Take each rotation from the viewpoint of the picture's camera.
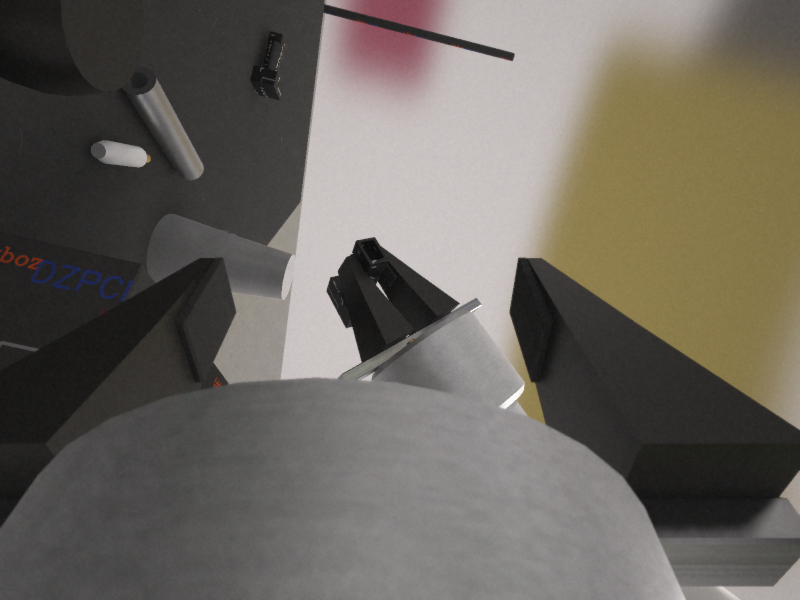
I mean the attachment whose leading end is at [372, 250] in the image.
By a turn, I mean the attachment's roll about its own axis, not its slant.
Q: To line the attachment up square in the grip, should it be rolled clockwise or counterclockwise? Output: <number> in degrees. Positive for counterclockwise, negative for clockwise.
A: +12
